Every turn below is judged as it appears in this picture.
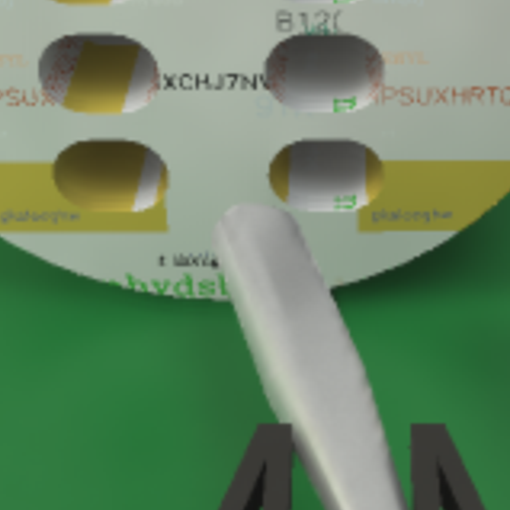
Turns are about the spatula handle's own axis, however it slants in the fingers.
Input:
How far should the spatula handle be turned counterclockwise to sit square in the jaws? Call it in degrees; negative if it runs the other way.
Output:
+13
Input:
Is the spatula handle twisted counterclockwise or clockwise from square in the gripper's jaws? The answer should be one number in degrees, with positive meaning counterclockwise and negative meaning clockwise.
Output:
-13
